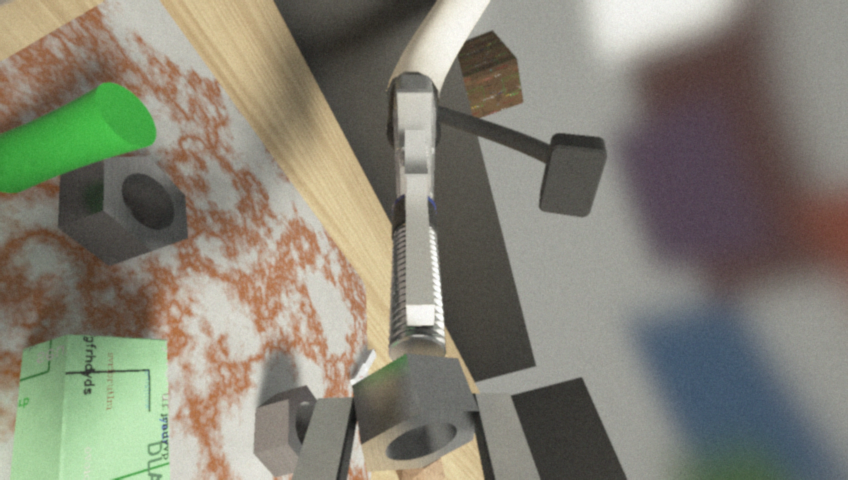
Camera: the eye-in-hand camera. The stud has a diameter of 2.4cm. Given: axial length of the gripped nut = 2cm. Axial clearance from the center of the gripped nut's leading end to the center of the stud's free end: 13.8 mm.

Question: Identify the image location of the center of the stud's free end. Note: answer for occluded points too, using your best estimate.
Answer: [417, 354]
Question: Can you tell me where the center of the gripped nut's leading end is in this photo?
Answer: [407, 386]
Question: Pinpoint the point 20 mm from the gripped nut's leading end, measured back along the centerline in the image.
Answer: [421, 441]
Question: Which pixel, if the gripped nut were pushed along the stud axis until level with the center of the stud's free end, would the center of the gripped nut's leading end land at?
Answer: [407, 354]
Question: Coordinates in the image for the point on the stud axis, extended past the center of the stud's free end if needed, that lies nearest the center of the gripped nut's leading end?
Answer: [418, 387]
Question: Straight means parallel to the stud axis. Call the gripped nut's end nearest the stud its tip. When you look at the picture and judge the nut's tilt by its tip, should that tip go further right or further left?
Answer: The tip should go further right.
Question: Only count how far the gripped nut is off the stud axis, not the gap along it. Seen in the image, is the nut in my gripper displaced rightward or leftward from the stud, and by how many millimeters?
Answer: Leftward, 4 mm
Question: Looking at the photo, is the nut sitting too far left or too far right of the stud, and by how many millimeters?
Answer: Too far left, 4 mm
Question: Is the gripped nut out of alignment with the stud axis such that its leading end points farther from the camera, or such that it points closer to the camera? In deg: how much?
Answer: Farther, 1°
